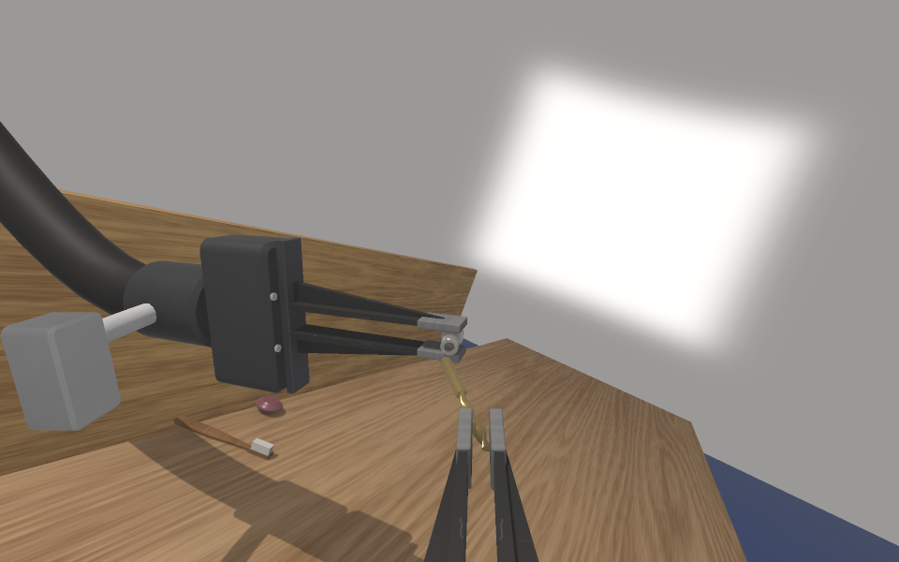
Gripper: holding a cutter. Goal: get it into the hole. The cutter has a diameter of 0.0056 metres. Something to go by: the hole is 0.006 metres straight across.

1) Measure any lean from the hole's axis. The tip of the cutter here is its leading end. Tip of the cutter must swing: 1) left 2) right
2

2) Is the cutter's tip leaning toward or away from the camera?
It's leaning toward the camera.

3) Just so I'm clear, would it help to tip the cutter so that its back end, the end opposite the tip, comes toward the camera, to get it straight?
Yes

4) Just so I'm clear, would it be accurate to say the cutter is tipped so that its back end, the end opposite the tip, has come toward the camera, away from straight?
No
